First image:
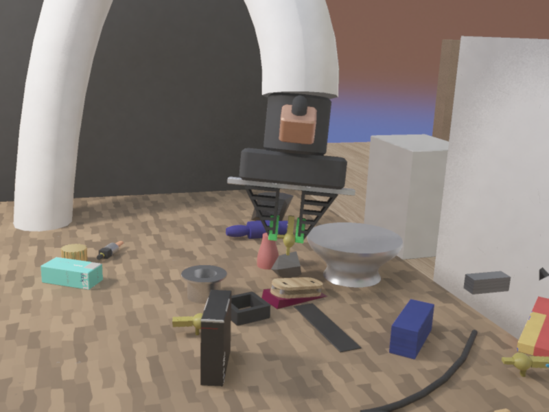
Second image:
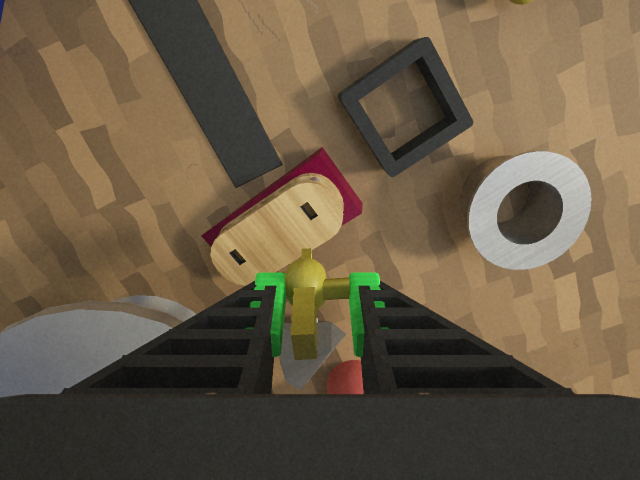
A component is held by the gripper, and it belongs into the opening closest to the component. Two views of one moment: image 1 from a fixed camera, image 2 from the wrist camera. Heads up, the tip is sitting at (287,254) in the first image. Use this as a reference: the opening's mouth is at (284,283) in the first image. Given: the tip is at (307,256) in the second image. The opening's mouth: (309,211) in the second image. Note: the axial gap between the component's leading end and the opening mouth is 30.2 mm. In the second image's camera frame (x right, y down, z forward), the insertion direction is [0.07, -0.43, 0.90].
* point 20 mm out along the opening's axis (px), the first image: (288,265)
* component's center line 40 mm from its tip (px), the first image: (291,217)
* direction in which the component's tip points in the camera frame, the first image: [-0.10, 0.99, 0.11]
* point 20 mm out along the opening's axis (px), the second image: (303,233)
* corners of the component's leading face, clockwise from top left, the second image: (301,248), (311,247), (312,264), (303,264)
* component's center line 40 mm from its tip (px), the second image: (304,343)
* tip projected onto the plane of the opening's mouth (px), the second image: (314,219)
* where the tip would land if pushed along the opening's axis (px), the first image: (282,281)

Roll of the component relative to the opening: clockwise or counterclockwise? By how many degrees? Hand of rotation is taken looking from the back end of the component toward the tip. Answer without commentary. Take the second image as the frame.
clockwise, 31°

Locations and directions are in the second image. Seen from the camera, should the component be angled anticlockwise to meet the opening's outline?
Yes

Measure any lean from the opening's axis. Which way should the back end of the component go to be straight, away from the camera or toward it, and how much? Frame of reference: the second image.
Toward the camera, 4 degrees.

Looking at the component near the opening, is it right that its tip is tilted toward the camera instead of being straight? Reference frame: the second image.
Yes

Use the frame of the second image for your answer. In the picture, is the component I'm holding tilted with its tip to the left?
Yes

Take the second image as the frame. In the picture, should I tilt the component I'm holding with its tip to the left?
No

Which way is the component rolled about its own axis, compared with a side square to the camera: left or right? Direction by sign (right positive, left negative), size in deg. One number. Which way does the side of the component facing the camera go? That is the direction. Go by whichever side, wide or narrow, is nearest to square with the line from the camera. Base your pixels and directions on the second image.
-7

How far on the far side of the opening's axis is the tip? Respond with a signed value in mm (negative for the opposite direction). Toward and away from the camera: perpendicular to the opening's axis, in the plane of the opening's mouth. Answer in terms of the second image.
3

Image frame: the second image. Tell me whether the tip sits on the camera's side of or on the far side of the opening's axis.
far side

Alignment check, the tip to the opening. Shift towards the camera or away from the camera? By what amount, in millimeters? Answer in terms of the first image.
towards, 3 mm

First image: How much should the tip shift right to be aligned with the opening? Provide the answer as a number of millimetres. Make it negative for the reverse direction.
2

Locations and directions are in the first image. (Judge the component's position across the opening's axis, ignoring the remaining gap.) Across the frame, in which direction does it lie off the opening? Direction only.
left
